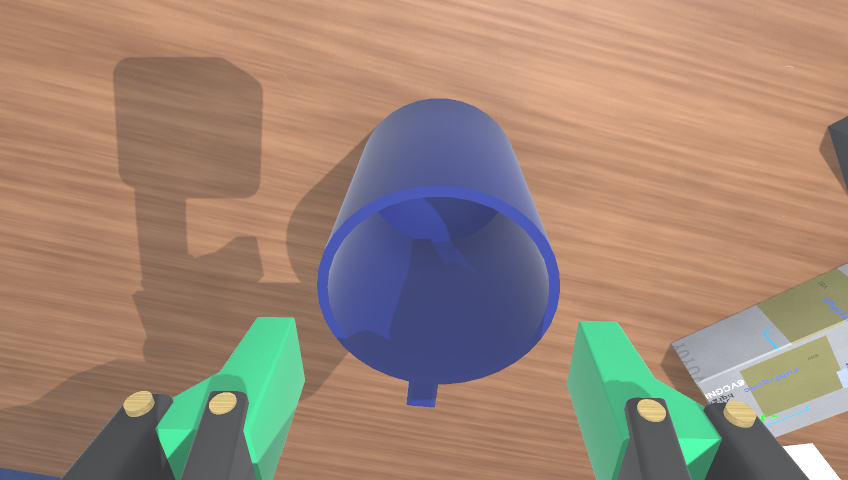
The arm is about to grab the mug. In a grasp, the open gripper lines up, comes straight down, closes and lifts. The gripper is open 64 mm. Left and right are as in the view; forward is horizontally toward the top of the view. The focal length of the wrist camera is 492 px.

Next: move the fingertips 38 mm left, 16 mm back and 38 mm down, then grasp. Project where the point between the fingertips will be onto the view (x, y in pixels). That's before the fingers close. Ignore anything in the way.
(317, 305)

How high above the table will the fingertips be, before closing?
109 mm

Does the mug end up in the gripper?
No

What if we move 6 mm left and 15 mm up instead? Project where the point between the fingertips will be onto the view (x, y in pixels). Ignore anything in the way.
(405, 403)

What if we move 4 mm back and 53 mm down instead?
(436, 252)
